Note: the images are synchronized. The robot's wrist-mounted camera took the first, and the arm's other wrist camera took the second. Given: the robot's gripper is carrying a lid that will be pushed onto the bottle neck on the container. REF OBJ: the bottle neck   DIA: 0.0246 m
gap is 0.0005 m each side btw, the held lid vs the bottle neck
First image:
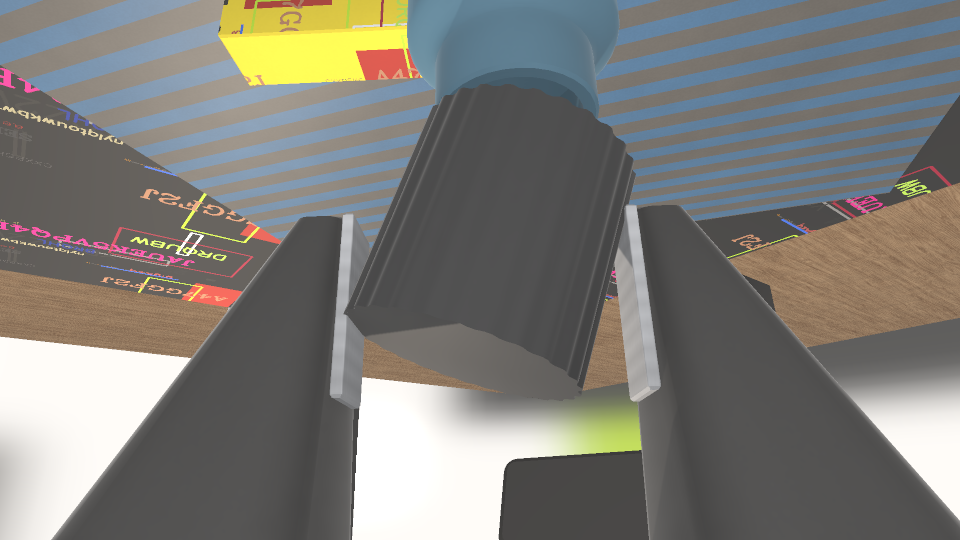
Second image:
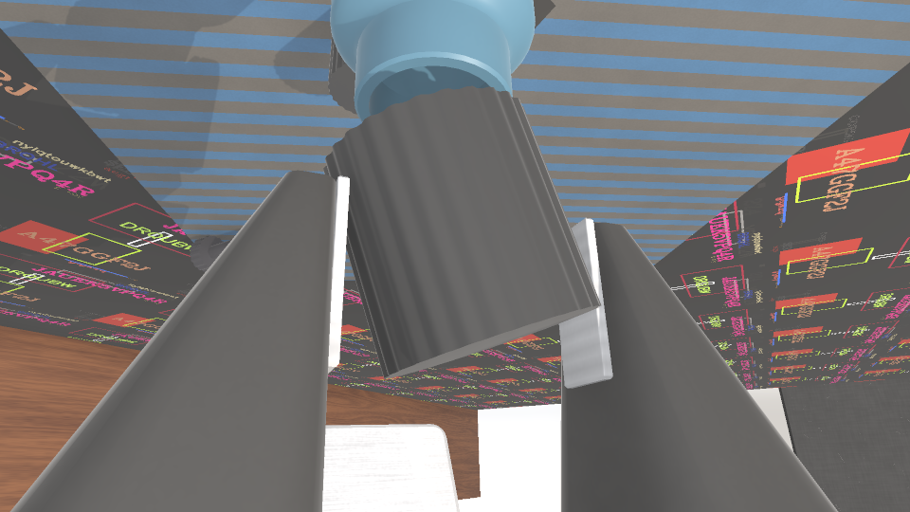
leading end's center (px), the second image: (426, 148)
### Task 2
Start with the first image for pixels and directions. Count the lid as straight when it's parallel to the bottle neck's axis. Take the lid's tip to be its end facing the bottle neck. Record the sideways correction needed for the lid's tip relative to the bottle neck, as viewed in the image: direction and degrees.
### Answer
Left, 19°
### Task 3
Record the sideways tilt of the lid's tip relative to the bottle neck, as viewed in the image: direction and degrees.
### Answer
Right, 19°
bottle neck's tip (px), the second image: (434, 110)
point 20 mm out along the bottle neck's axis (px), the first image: (523, 243)
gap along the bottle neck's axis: 7.0 mm
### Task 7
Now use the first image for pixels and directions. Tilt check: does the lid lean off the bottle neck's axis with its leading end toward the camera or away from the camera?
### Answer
away
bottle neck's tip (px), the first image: (516, 122)
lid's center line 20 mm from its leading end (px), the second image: (468, 271)
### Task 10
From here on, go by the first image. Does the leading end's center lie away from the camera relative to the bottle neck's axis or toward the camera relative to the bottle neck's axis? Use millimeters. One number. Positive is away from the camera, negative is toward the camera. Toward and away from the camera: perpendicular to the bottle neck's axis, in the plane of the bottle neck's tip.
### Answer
-0.2
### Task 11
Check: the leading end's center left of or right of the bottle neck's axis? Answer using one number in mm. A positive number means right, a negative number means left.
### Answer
1.2
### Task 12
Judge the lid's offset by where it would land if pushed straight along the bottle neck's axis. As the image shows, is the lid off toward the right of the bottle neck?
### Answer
Yes
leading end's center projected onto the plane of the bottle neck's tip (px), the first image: (524, 120)
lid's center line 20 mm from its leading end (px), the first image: (485, 282)
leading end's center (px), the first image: (527, 160)
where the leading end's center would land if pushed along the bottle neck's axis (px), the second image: (426, 110)
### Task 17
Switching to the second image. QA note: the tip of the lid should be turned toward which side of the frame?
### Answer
Right
